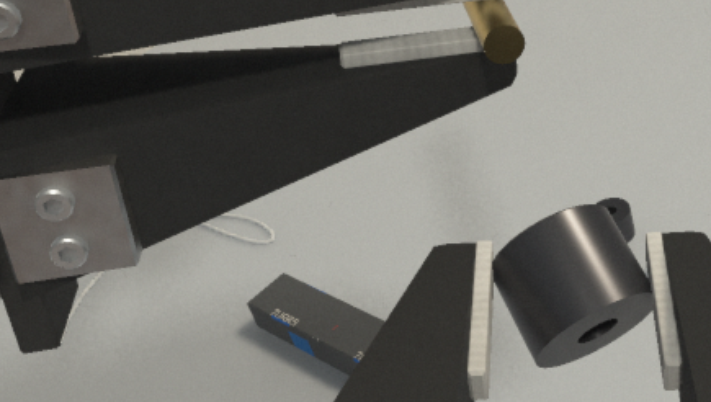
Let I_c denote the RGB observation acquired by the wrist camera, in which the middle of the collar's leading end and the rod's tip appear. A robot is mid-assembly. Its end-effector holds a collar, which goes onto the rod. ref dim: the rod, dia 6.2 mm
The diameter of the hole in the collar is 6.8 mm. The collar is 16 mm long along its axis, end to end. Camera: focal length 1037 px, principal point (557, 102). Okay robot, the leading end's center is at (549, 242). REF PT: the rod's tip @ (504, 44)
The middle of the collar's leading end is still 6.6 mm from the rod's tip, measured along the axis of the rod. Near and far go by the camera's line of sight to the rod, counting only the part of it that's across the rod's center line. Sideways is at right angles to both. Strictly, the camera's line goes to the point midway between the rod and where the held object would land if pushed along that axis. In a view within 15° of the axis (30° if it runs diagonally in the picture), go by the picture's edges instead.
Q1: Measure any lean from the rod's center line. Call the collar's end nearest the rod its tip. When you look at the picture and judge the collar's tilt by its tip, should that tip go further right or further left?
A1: The tip should go further right.

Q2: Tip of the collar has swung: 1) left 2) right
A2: 1

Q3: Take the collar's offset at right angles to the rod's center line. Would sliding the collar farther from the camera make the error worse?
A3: Yes

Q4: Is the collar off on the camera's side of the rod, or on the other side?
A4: the other side

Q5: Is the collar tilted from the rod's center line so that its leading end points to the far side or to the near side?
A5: near side

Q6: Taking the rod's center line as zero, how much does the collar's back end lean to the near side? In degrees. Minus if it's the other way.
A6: -34

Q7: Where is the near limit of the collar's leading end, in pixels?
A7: (541, 218)

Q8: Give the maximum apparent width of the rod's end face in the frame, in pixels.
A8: 42 px

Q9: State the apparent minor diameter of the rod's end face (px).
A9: 38 px

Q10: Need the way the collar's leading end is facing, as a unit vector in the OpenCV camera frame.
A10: [-0.46, -0.77, 0.44]

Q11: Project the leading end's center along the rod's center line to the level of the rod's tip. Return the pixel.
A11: (539, 219)
